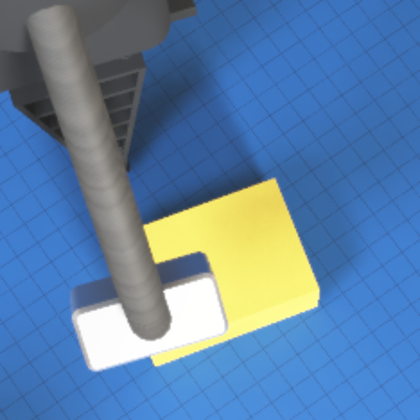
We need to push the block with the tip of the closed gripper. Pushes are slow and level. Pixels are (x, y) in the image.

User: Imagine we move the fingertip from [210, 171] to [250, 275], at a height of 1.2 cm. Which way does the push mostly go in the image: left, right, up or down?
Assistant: down

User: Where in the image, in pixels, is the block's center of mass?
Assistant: [214, 273]

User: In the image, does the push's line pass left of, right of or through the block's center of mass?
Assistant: Right of it

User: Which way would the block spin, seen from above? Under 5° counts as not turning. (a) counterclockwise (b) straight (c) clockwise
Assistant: c
